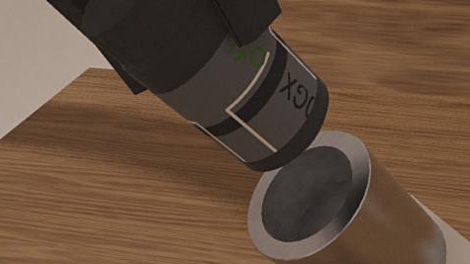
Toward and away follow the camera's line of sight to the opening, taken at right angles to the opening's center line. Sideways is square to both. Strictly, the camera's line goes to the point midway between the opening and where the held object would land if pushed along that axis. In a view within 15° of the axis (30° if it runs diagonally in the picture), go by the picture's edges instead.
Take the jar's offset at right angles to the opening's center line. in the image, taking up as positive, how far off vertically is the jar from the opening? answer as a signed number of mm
+12.2 mm
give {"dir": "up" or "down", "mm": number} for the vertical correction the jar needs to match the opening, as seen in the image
{"dir": "down", "mm": 12.2}
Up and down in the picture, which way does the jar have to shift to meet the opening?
Down
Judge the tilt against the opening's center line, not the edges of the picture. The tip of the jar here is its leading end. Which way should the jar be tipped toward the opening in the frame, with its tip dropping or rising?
dropping
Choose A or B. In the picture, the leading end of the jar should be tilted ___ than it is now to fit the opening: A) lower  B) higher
A
